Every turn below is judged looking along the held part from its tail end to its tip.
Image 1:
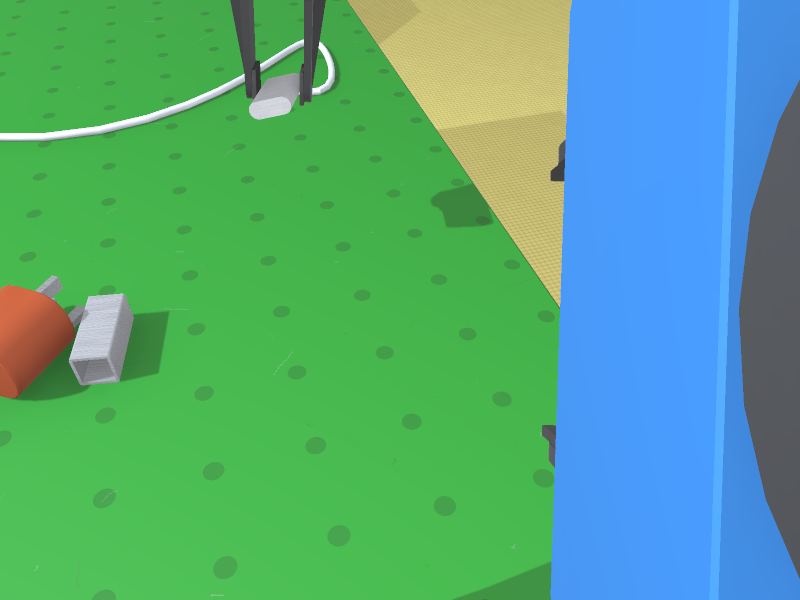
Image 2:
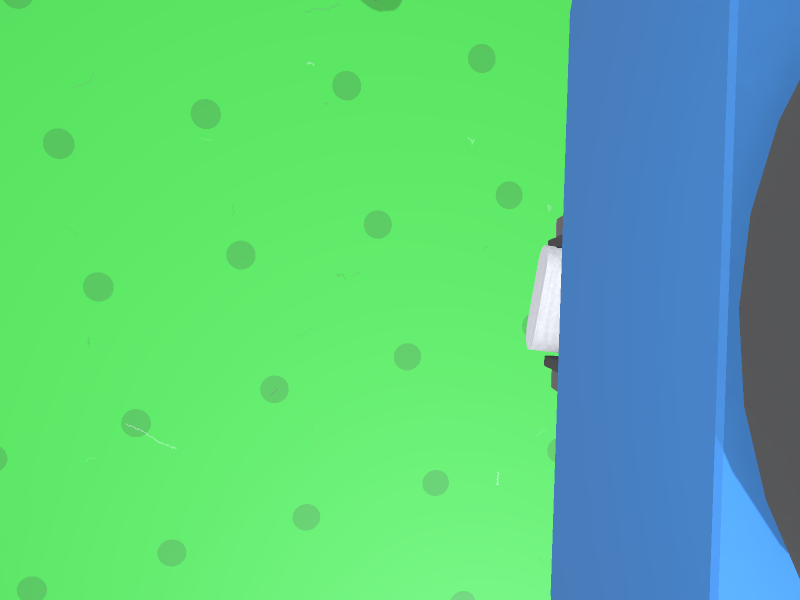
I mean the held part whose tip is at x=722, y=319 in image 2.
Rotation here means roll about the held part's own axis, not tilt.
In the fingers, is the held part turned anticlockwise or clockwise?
Clockwise
